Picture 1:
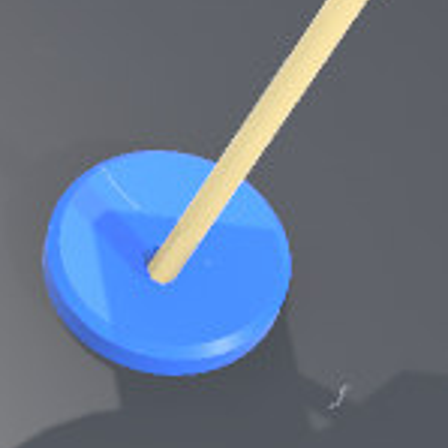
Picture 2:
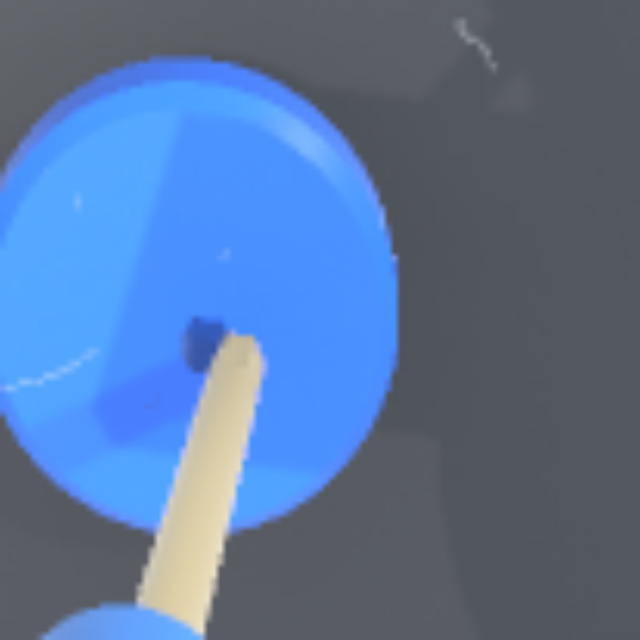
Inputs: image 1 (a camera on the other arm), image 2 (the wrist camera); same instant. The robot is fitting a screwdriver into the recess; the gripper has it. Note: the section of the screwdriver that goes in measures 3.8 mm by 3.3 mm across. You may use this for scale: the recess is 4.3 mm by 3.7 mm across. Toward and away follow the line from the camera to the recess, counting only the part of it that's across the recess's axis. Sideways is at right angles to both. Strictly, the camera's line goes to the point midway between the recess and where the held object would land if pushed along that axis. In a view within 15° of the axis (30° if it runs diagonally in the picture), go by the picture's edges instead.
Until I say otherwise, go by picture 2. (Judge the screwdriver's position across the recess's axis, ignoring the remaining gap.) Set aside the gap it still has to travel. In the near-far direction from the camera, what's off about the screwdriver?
It's too far from the camera.
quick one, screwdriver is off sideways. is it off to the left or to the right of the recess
to the right
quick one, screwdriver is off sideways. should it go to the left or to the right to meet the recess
to the left
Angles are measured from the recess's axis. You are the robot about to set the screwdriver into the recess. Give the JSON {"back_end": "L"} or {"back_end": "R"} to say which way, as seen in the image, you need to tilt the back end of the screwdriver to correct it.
{"back_end": "R"}
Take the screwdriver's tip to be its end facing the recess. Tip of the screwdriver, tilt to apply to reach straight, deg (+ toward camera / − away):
15°
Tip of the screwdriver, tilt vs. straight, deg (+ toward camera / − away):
-15°
